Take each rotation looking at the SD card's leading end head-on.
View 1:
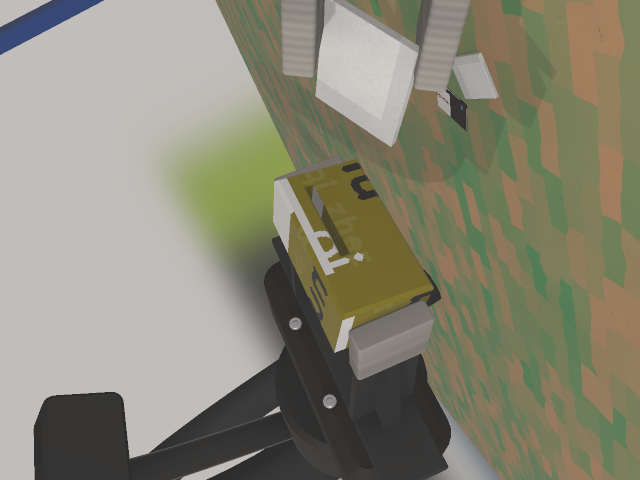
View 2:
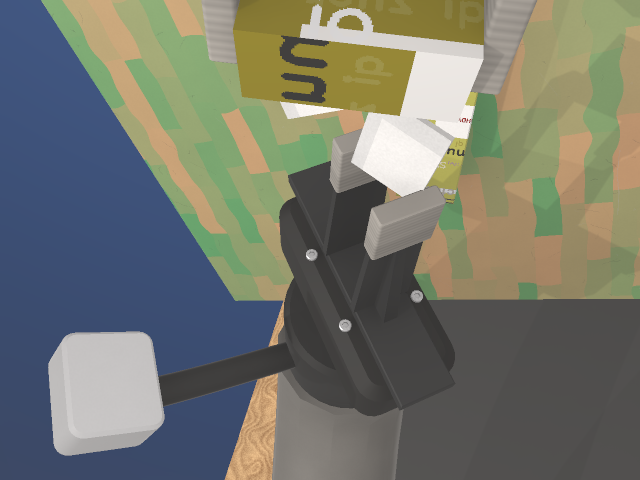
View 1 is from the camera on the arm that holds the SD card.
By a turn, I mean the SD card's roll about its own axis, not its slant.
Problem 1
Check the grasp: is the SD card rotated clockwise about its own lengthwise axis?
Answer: no
